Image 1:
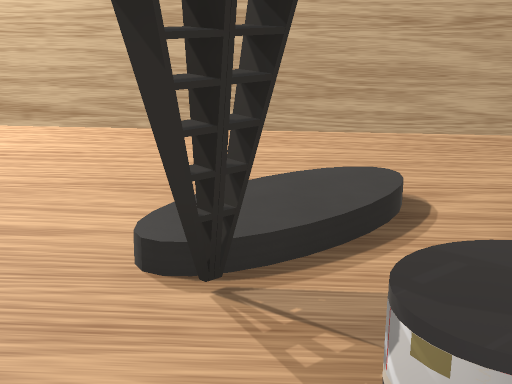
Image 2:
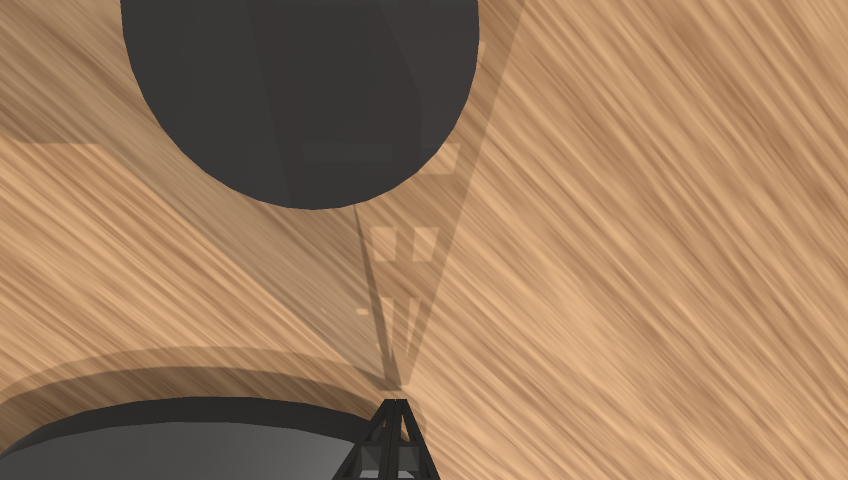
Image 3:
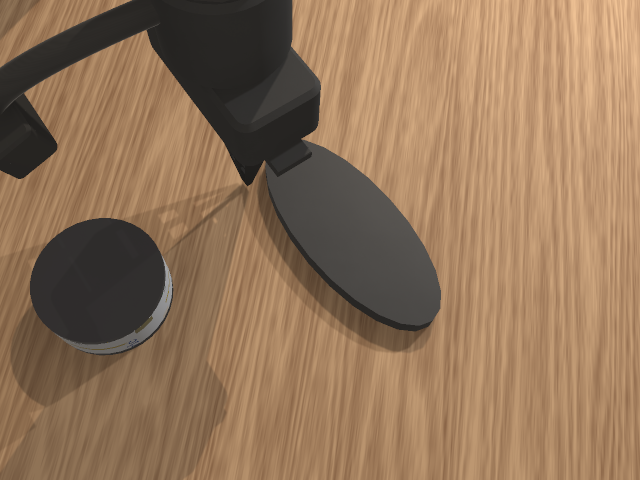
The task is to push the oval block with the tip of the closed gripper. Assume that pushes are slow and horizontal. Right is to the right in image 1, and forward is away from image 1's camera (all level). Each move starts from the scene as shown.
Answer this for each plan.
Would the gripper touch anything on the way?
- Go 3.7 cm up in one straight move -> No
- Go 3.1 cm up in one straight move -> No
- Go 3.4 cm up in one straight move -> No
